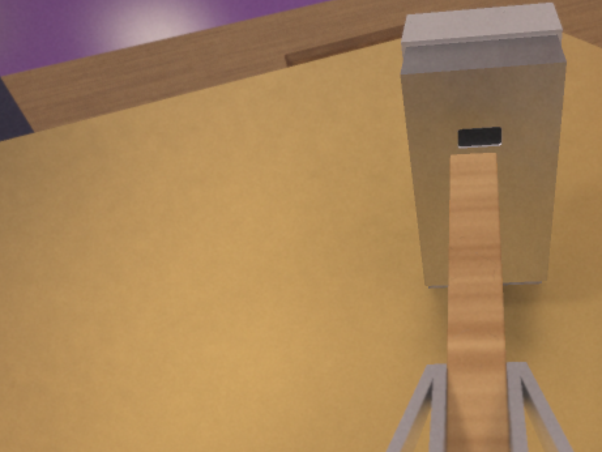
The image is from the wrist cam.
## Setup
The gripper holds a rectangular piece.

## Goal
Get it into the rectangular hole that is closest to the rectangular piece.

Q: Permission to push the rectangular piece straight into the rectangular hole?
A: Not yet. Swing the rectangular piece's rear end 12° nearer to the camera, pivoting on its tip. Move the rectangular piece 2 mm to the right and 4 mm further from the camera. Then slide it straight in.
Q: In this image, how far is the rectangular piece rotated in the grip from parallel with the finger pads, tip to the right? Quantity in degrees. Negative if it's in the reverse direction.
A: 0
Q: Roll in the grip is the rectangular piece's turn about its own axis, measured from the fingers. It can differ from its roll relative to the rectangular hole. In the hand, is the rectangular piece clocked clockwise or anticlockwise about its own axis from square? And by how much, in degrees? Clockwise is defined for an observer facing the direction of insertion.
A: 0°
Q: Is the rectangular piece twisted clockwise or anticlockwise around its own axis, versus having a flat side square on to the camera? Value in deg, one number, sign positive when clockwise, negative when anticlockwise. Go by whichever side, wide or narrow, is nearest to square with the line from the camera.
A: 0
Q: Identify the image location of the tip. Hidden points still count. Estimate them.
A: (473, 159)
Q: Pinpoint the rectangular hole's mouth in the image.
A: (479, 137)
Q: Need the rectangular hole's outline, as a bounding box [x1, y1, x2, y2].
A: [457, 127, 501, 147]
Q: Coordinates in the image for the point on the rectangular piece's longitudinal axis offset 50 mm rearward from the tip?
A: (475, 309)
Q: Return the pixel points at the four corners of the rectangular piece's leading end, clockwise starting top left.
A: (452, 155), (494, 152), (494, 163), (452, 165)
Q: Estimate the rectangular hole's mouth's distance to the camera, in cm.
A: 18.1 cm
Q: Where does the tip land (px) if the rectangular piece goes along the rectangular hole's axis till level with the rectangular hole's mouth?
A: (472, 125)
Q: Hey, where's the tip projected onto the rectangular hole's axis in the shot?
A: (480, 171)
